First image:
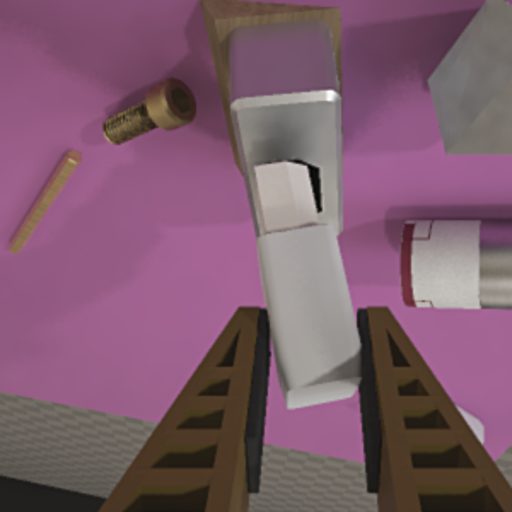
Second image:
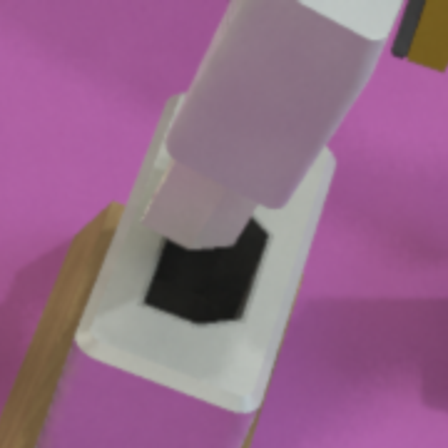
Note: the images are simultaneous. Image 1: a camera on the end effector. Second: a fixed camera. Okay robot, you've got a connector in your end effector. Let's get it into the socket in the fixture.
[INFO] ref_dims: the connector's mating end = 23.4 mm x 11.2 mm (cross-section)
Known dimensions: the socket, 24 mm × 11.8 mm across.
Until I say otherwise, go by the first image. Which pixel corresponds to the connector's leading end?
[281, 186]
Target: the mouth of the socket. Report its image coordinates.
[296, 192]
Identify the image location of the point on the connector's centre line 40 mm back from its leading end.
[315, 360]
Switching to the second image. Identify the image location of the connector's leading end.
[213, 176]
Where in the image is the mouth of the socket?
[210, 259]
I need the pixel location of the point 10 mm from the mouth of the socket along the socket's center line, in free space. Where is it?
[235, 198]
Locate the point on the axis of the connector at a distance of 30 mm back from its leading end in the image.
[302, 27]
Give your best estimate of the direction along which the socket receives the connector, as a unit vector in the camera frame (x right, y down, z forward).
[-0.24, 0.59, 0.77]
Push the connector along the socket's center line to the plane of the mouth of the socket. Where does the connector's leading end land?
[201, 205]
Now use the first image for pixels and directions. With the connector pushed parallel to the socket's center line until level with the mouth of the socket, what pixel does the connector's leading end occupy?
[280, 169]
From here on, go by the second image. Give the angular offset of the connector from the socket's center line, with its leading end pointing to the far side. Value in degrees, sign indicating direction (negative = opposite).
13
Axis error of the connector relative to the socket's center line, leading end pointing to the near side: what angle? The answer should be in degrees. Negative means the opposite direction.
-13
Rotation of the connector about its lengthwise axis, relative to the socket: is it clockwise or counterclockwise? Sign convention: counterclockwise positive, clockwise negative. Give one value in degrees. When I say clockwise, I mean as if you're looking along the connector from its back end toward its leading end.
-3
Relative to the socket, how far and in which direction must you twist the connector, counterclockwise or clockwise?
Twist it 3° counterclockwise.
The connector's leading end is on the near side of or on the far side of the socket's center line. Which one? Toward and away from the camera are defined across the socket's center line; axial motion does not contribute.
Far side
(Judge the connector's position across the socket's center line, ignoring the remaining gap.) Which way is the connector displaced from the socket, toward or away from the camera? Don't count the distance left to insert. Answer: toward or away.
away
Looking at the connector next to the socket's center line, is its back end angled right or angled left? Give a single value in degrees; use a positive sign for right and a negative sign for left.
6
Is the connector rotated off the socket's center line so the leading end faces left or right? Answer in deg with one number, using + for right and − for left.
-6
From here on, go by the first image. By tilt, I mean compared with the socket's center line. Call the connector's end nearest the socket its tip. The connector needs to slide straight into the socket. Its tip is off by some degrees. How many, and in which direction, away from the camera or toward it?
13 degrees, toward the camera.
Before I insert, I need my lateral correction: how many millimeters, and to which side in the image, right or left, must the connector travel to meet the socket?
3.5 mm, right
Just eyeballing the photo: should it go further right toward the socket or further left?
It should go further right.
